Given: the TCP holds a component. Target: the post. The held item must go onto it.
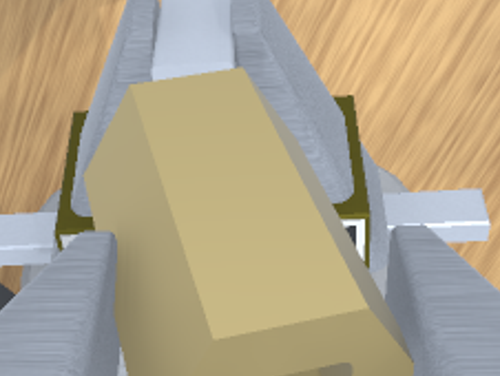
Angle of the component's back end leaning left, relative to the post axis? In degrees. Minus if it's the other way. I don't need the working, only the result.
-14.4

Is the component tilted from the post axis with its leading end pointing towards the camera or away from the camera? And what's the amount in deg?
Away, 1.5°

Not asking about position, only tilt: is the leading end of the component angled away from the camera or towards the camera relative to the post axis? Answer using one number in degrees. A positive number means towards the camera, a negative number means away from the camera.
-1.5

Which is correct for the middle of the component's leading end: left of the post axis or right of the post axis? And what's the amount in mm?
0 mm

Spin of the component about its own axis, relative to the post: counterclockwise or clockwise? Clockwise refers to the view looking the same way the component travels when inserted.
Clockwise

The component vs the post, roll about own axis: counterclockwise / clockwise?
Clockwise

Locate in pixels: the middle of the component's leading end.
(191, 155)

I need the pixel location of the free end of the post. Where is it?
(195, 98)

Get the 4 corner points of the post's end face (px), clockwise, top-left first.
(150, 66), (232, 61), (238, 129), (160, 134)

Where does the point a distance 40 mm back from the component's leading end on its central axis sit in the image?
(268, 355)

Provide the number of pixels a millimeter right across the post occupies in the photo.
6.4

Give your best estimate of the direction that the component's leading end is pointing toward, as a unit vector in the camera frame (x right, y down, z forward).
[-0.25, -0.55, 0.80]

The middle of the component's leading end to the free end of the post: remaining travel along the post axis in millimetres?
16 mm

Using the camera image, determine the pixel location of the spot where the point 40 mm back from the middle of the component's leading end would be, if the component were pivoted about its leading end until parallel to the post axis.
(178, 365)
